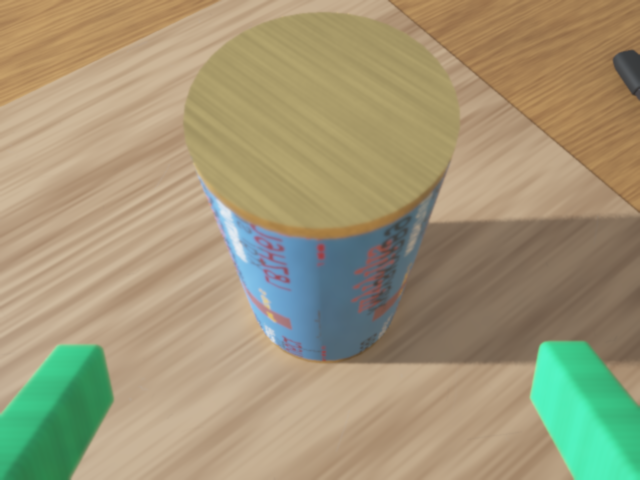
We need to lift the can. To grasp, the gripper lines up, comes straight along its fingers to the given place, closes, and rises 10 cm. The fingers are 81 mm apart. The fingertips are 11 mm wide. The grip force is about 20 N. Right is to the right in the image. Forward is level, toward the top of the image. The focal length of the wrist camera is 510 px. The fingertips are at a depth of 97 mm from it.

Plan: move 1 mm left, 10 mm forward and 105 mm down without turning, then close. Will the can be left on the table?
Yes.

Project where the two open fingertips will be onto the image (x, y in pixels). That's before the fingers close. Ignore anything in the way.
(215, 406) and (427, 405)

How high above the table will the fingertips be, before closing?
14 mm
